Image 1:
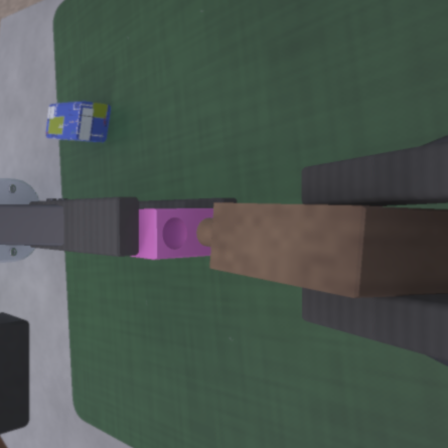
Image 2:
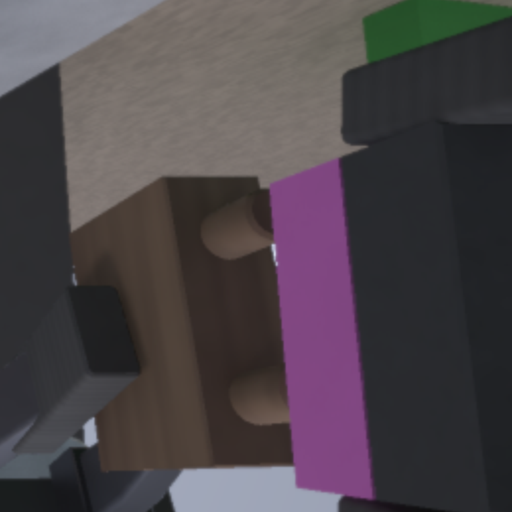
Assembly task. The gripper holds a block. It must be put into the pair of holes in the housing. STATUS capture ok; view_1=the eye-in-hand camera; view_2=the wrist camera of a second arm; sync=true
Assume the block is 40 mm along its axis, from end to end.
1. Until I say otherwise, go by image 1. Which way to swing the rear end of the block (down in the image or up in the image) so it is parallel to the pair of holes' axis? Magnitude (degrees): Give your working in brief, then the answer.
Leading end at (242, 232)
30 mm back along its center line: (378, 245)
If it were straight, that would be at (388, 238)
The difference has a component of 7.9 px down in the image
At about 5.02 px/mm, that's 7.9 / 5.02 = 1.6 mm
Its rear end leans asin(1.6 / 30) = 3° that way, so its leading end points up in the image
Final answer: 3° up
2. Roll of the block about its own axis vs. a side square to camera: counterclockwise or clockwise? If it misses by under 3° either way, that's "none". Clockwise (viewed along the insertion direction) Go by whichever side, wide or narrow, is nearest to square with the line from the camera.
counterclockwise
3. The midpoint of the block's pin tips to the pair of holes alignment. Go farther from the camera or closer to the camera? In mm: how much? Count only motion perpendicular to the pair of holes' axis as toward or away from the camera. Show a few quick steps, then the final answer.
Image 1: leading end at (242, 232), pair of holes at (207, 232)
Image 2: leading end at (292, 298), pair of holes at (334, 332)
Let g be the gap along the axis, d the offset away from image 1's camera, and s the offset downward in image 1
s ≈ -0.3 mm
In image 1 it looks 8.2 mm out along the axis: 0.77 g + 0.63 d = 8.2
In image 2 it looks -5.0 mm across the axis (down is positive): -1.0 d - 0.06 s = -5.0
Solving: g = 6.5 mm, d = 5.0 mm
Final answer: 5.0 mm closer
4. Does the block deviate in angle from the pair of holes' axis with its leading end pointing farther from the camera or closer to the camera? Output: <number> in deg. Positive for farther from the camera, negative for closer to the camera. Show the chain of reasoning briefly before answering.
If it were straight, the block would be seen about 54° from end-on
It's seen about 49° from end-on
Its rear end leans 54 - 49 = 5° closer to the camera, so its leading end points farther from the camera
Final answer: 5
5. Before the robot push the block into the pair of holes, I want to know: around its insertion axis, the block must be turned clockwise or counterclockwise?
Counterclockwise
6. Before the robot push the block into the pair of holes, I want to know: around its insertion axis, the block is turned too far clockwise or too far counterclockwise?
Too far clockwise
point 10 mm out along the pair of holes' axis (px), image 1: (242, 233)
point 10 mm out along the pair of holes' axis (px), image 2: (277, 338)
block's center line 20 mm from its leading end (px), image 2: (195, 327)
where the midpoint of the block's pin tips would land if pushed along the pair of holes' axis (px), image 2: (330, 292)
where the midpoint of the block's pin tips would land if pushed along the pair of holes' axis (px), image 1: (220, 231)
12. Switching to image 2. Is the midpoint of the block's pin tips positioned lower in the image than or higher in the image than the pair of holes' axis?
higher
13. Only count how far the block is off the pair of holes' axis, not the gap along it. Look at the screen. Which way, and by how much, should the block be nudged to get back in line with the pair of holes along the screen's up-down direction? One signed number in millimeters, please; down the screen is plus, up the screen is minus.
+4.9 mm
